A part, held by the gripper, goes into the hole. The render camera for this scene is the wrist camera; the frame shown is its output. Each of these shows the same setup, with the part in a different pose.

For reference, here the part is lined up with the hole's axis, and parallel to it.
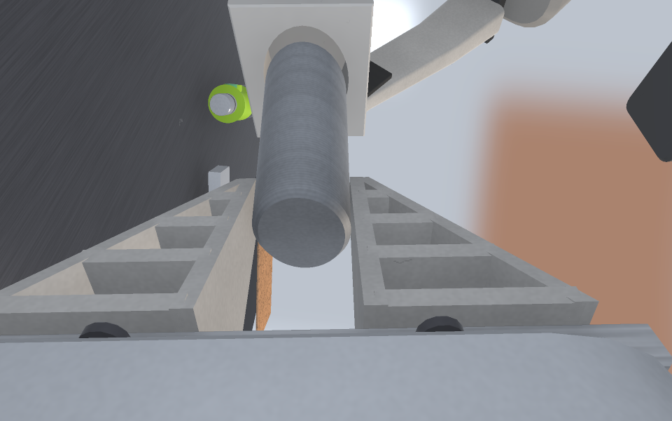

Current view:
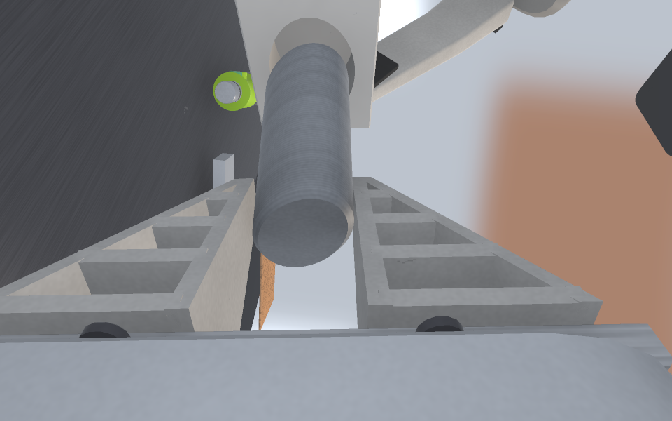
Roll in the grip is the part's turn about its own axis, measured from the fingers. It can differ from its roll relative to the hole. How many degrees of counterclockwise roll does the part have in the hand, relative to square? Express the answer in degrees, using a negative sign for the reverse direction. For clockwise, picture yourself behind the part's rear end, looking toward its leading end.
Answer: -16

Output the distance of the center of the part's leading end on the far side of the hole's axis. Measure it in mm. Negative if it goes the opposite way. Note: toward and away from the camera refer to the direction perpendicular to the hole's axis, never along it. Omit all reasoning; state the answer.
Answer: 1.6

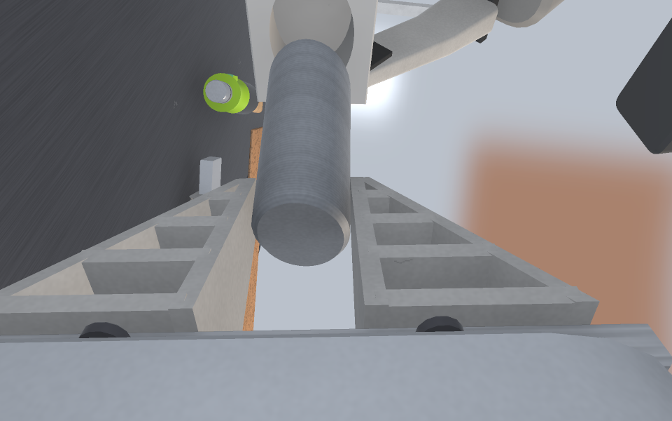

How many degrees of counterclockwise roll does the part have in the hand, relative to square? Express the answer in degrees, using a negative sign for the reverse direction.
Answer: 0

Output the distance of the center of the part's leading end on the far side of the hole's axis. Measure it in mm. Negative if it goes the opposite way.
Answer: 5.5

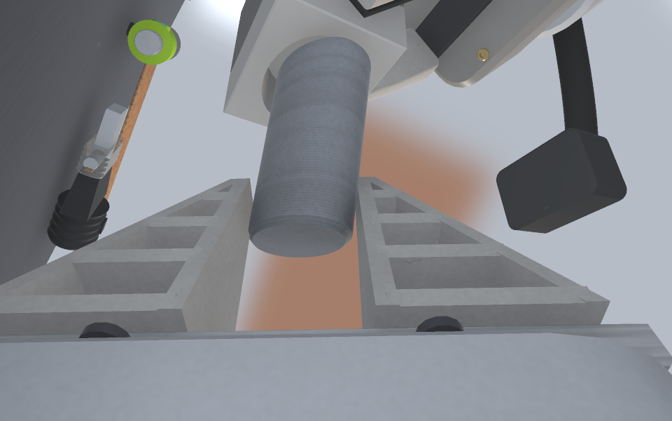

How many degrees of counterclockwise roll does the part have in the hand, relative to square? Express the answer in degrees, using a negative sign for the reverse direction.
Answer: -26

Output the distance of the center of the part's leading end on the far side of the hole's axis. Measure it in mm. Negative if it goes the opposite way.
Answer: -6.8

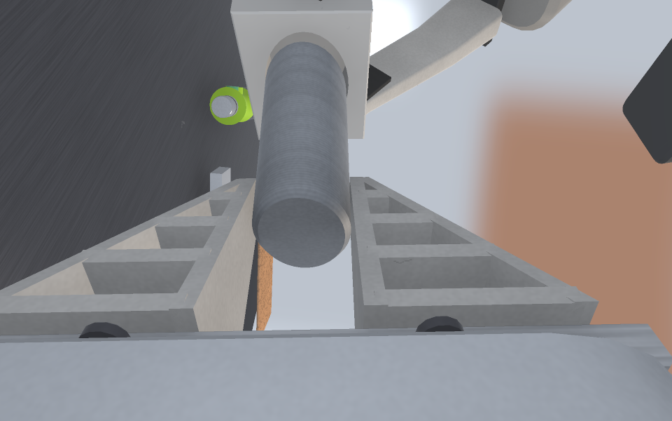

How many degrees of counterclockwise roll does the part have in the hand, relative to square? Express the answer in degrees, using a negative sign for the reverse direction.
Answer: 0

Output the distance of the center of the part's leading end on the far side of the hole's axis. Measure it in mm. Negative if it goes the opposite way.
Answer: -2.3
